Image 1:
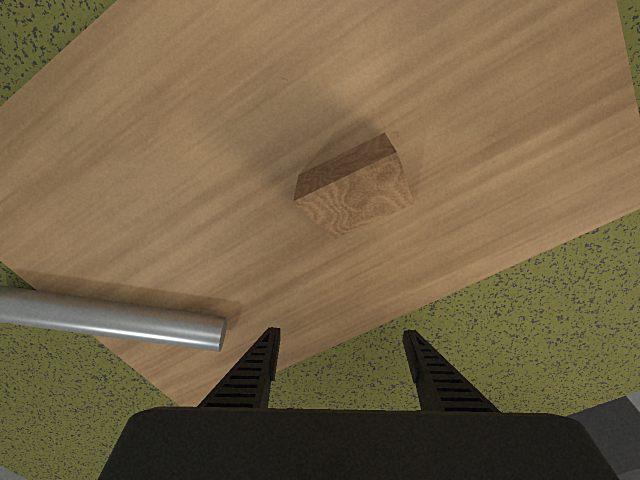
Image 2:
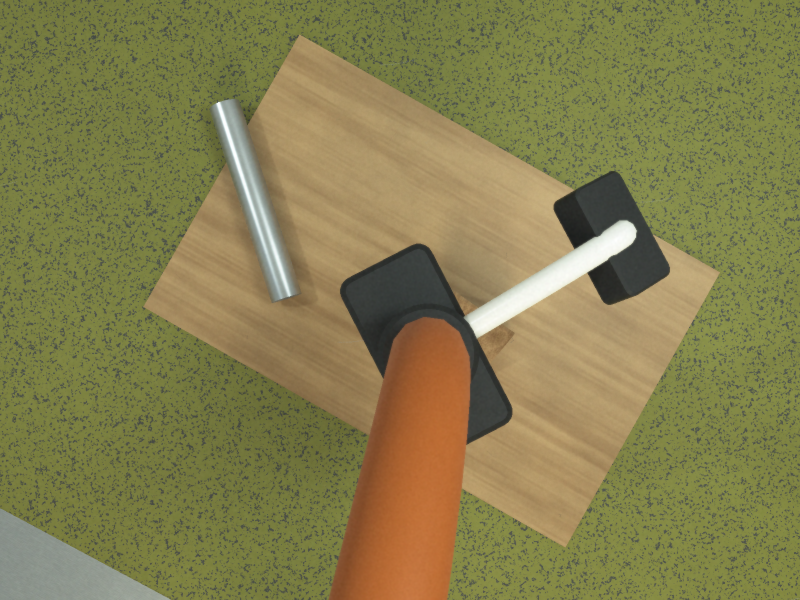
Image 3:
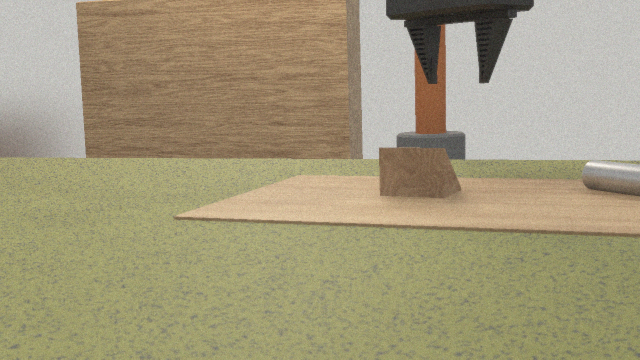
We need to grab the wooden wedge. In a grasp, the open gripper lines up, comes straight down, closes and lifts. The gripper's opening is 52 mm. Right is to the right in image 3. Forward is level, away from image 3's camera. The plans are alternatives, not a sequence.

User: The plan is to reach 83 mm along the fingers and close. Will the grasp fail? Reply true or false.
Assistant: true

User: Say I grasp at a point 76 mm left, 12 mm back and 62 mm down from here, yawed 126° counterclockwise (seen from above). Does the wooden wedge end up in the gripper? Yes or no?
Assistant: No

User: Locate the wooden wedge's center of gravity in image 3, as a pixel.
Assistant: (418, 177)

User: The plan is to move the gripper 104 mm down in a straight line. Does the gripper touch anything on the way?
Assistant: Yes
